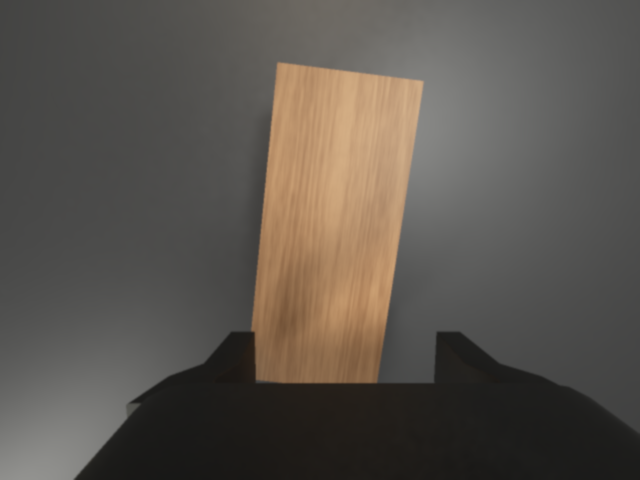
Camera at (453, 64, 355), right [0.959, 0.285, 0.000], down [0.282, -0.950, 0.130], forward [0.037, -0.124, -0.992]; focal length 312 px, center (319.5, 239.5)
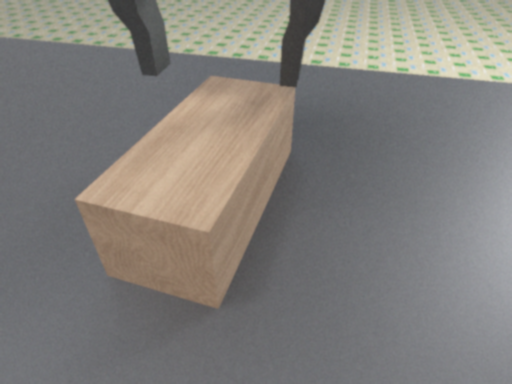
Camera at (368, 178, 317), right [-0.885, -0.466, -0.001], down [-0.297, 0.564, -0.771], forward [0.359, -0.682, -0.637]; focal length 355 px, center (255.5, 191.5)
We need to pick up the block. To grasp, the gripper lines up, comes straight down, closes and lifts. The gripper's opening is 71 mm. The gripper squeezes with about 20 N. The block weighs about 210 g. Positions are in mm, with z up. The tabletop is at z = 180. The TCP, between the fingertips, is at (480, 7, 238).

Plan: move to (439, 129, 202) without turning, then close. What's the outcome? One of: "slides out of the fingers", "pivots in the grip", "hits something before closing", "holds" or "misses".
misses

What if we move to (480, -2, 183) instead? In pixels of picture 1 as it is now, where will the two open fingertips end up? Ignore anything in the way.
(271, 323) and (394, 323)

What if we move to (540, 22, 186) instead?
(384, 315) and (510, 315)

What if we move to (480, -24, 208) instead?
(251, 383) and (392, 383)

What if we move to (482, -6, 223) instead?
(258, 366) and (416, 366)

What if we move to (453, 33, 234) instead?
(209, 274) and (388, 274)

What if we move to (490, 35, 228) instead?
(299, 290) and (469, 290)
